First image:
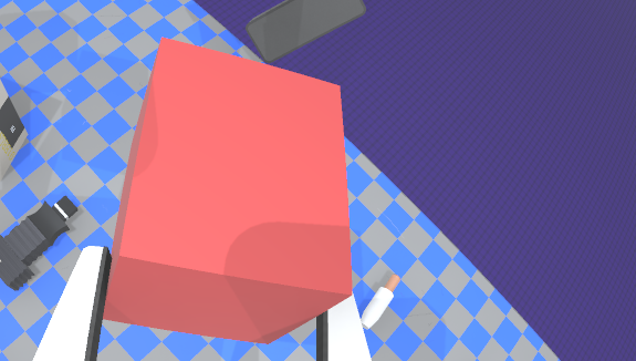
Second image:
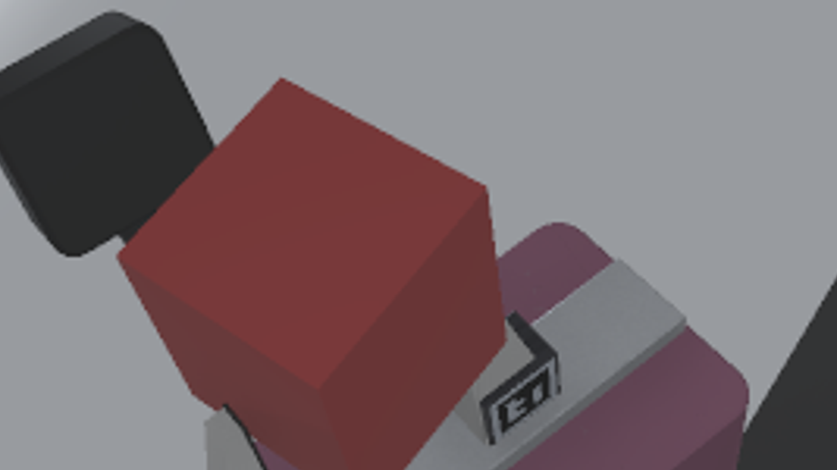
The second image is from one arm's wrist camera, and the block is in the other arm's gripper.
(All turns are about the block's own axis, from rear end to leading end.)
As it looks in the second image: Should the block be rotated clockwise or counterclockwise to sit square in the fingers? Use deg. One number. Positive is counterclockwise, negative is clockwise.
-14
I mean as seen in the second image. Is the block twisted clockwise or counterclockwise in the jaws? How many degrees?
counterclockwise, 14°
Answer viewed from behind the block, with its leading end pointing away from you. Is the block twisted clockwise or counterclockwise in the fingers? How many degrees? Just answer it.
clockwise, 14°
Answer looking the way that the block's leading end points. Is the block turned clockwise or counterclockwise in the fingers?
clockwise
